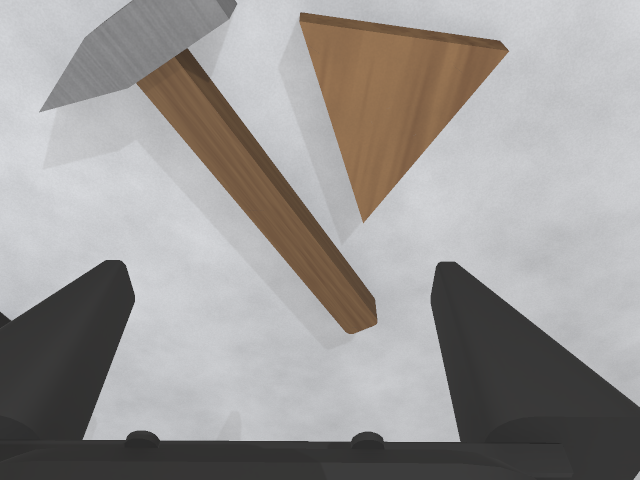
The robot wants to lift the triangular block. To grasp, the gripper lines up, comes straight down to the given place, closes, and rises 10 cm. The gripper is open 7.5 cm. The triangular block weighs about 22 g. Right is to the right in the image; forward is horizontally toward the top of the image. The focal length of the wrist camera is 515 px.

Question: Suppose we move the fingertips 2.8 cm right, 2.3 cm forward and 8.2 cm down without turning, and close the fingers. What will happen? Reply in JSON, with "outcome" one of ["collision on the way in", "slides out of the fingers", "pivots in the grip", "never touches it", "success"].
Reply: {"outcome": "never touches it"}
